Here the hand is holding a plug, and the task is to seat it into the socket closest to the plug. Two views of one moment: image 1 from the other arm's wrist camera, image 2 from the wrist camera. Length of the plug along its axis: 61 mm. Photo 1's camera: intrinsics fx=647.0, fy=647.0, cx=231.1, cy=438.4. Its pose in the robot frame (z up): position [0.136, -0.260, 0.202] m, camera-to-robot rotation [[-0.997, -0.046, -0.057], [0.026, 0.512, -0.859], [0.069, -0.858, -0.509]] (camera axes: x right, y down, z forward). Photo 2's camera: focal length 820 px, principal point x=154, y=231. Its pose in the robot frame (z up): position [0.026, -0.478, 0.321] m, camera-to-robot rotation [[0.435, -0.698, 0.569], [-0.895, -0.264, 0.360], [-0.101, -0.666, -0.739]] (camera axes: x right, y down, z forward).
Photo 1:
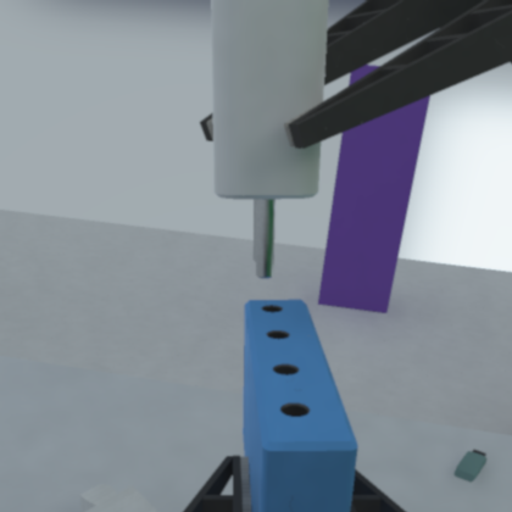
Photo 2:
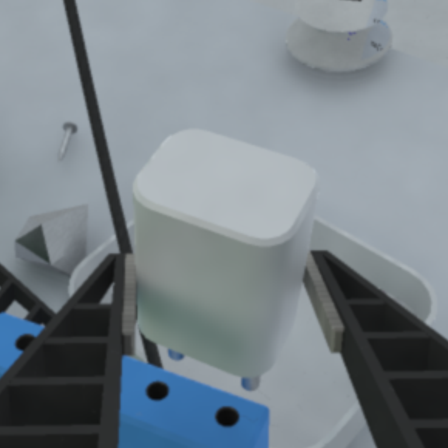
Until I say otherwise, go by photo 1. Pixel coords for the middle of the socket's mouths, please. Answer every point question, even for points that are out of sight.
x=274, y=321

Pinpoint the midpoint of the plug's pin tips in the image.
x=262, y=268

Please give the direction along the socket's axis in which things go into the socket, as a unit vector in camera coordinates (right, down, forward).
[0.00, 0.85, 0.52]

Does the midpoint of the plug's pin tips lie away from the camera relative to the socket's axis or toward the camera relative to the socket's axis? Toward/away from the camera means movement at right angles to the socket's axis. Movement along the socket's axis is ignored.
away

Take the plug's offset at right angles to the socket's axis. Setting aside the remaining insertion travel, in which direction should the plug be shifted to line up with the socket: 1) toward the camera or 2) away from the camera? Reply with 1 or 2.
1

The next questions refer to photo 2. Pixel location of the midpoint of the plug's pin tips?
x=212, y=369

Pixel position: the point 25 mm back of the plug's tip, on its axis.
x=217, y=302

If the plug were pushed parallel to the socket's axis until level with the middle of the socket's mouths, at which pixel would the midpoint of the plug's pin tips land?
x=214, y=399

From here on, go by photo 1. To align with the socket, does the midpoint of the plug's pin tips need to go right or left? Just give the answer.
right

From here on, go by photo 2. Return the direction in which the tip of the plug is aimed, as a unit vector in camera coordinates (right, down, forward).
[0.01, 0.69, 0.72]

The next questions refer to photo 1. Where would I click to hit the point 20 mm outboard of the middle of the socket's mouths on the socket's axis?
x=278, y=245

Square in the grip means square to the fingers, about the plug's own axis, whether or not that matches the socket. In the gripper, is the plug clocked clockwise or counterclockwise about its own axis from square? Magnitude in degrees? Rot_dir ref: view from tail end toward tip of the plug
28° clockwise

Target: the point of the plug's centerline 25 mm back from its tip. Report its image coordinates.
x=264, y=165

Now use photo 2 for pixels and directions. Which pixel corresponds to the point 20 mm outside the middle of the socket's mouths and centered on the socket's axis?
x=187, y=354

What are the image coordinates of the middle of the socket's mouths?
x=191, y=403

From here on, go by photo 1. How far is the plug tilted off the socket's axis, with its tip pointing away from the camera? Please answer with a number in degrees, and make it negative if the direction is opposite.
-4

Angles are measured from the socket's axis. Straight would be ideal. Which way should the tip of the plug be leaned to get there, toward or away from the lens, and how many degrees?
Away from the lens, 4°

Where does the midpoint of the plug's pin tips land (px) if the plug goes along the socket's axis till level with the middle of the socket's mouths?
x=261, y=314

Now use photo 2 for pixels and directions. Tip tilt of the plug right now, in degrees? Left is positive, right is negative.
+4°

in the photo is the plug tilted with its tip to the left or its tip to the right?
left

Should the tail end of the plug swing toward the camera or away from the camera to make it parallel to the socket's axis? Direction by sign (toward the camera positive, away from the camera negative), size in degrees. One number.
-2

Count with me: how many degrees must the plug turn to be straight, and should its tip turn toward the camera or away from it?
2 degrees, toward the camera.
